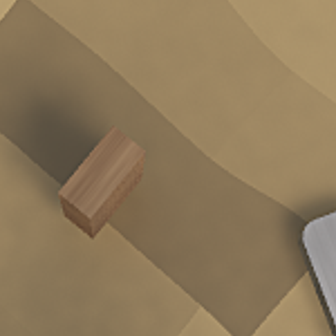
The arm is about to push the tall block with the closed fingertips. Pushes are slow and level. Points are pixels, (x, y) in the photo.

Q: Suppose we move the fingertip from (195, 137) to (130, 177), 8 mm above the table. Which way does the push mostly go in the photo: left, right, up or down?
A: left

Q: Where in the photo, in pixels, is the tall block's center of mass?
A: (102, 185)

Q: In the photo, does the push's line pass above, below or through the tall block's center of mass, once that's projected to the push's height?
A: Through it

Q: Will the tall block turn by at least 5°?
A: No.
